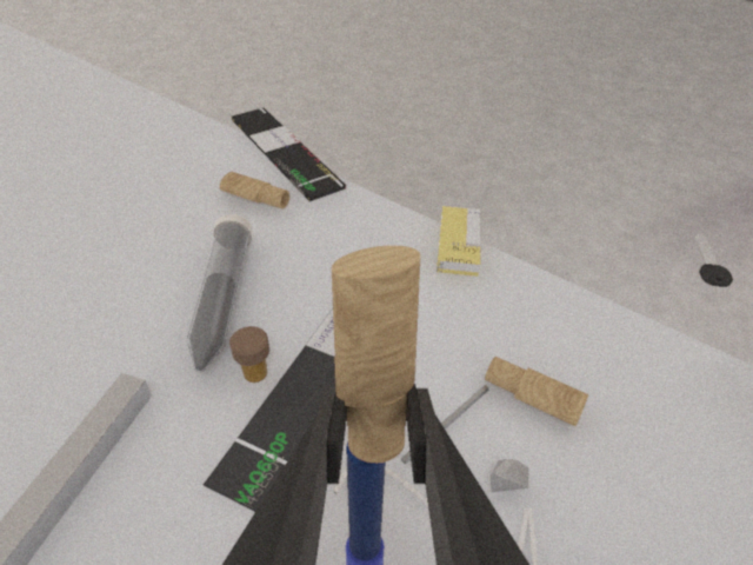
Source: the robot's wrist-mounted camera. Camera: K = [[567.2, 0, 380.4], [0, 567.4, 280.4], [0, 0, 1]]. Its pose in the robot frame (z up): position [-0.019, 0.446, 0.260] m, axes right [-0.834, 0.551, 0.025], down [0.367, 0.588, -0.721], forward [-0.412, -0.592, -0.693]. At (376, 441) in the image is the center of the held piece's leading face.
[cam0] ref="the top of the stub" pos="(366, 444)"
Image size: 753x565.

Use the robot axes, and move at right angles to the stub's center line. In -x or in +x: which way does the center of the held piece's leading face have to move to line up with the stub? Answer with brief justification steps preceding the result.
Move right ≈ -2.6 mm, along [-0.83, 0.56, 0.00]
Move away from the camera ≈ 0.2 mm, along [-0.56, -0.83, 0.00]
x: -2.6 × -0.83 + 0.2 × -0.56 = 2.0 mm
Answer: +x
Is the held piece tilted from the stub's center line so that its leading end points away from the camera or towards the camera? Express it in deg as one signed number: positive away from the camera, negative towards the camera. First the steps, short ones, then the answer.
If it were straight, the held piece would be seen about 30° from end-on
It's seen about 45° from end-on
Its top leans 45 - 30 = 15° away from the camera, so its leading end points towards the camera
Answer: -15
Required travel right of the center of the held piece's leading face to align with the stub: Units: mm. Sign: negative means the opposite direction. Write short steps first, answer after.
Leading end at (376, 441), stub at (366, 444)
Gap along the axis ≈ 2.0 mm
Pushed straight on, it lands at (376, 445)
Its miss has a component of 9.9 px right
Scale that way ≈ 3.82 px/mm
Offset = 9.9 / 3.82 = 2.6 mm
Answer: -2.6
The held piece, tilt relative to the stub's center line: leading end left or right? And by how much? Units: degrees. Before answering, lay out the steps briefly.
Leading end at (376, 441)
50 mm back along its center line: (376, 271)
If it were straight, that would be at (381, 309)
The difference has a component of 5.1 px left
At about 4.83 px/mm, that's 5.1 / 4.83 = 1.1 mm
Its top leans asin(1.1 / 50) = 1° that way, so its leading end points right
Answer: 1° right
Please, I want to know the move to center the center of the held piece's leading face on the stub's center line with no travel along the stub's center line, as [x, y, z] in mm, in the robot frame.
[2.0, -1.7, 0.0]
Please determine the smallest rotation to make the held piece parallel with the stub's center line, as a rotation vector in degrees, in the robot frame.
[-13, 7, 0]
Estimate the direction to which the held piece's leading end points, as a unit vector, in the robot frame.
[0.13, 0.22, -0.97]
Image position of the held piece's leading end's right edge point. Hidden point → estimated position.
(404, 442)
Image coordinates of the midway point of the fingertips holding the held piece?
(376, 399)
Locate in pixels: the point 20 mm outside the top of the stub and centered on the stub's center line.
(367, 400)
